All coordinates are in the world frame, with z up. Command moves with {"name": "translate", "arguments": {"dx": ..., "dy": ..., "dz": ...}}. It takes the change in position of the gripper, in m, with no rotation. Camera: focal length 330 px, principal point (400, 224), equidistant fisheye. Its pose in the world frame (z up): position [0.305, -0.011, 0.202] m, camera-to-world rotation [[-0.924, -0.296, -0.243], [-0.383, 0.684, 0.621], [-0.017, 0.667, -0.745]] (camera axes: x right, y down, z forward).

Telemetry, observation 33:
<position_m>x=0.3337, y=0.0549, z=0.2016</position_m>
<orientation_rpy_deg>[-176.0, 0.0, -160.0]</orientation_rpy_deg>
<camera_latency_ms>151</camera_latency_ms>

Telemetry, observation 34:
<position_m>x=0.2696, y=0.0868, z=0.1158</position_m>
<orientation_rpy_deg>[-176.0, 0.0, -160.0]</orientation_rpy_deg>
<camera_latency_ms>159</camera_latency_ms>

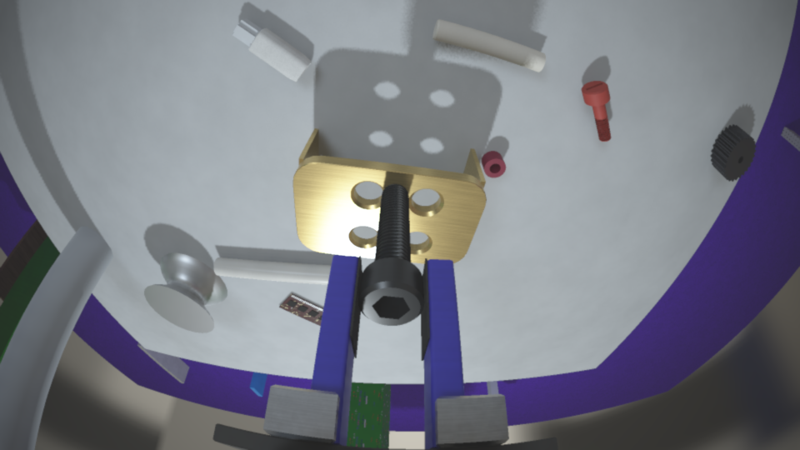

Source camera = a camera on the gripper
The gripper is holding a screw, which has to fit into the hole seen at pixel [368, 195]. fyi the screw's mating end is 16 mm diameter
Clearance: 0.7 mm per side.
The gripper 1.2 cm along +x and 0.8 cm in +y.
{"name": "translate", "arguments": {"dx": 0.0120, "dy": 0.0080, "dz": 0.0000}}
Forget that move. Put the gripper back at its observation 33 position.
{"name": "translate", "arguments": {"dx": 0.0641, "dy": -0.0319, "dz": 0.0858}}
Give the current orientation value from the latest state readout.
[-176.0, 0.0, -160.0]
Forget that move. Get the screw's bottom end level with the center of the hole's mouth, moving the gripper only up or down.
{"name": "translate", "arguments": {"dx": 0.0000, "dy": 0.0000, "dz": -0.0011}}
